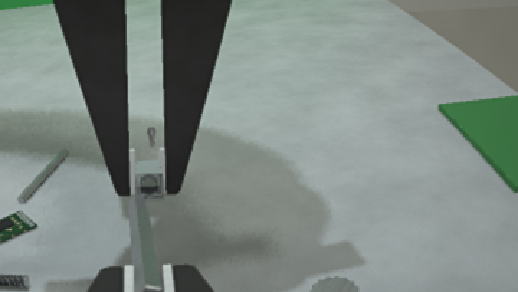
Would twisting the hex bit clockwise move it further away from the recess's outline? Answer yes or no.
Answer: No
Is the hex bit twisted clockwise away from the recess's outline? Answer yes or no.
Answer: No
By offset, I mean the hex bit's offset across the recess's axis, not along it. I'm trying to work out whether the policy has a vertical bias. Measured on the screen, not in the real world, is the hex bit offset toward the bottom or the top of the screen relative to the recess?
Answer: Bottom
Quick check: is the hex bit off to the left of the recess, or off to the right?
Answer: It's off to the left.
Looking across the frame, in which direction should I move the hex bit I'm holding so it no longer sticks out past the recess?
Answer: To the right.
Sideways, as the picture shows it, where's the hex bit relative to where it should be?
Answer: Too far left
